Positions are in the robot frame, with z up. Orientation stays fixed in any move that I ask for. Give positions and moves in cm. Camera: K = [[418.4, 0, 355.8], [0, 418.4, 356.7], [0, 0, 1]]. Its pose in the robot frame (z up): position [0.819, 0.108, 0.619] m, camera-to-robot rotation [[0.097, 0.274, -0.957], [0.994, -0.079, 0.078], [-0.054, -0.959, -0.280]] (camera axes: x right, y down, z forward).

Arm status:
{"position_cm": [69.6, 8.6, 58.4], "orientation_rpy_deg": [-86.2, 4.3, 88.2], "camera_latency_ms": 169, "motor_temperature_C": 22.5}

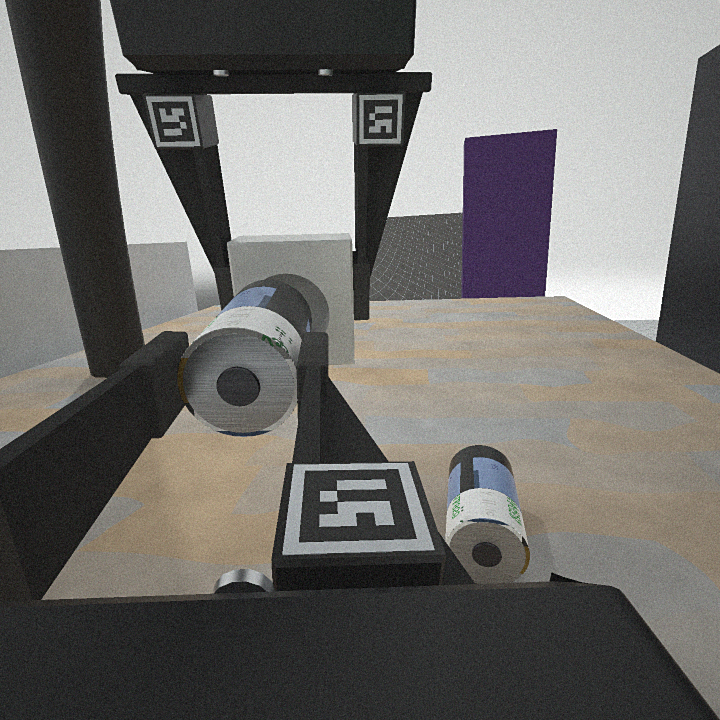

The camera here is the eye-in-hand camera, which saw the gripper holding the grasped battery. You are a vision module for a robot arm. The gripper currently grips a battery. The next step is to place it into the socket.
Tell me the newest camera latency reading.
169 ms
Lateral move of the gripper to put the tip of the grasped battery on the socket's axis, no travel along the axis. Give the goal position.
[69.6, 9.2, 58.2]
